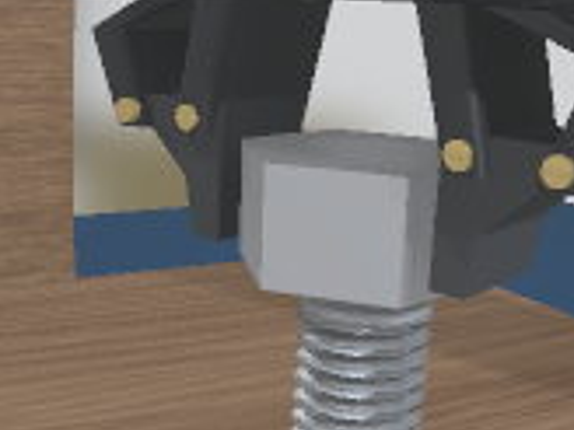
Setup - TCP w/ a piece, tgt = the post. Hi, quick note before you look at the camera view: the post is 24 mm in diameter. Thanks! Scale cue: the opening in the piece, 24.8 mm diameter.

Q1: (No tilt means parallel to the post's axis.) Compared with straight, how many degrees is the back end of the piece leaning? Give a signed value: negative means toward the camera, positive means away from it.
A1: -2°
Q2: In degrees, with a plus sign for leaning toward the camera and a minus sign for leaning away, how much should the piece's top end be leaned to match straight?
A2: -2°
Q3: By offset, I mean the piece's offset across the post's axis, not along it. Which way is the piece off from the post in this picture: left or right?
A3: left
